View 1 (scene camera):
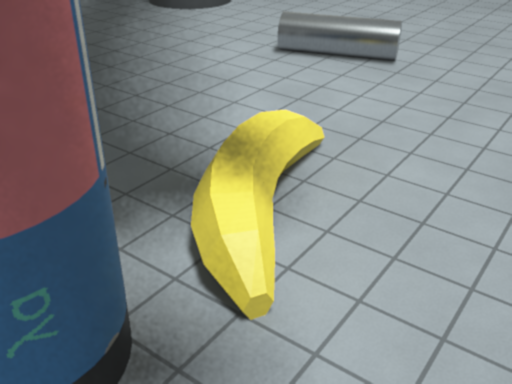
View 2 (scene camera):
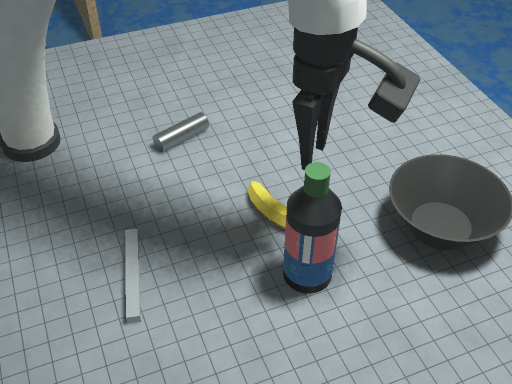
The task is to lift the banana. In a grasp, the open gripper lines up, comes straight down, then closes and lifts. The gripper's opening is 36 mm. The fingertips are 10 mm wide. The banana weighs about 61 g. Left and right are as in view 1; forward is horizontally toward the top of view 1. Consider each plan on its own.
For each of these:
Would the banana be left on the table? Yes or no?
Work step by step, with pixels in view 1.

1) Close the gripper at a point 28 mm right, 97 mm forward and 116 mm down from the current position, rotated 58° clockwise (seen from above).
Open fingertips: (281, 107) and (330, 131)
Their height above the table: 18 mm
Way in: clear.
The fingers overlap it by 3 mm from their tips.
They meet a corner or a slope.
That's too steep for friction to hold.
Answer: Yes

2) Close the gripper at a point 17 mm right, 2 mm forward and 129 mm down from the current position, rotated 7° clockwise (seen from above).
Open fingertips: (241, 261) and (344, 263)
Their height above the table: 5 mm
Way in: a finger hits the banana at (236, 210).
Answer: Yes
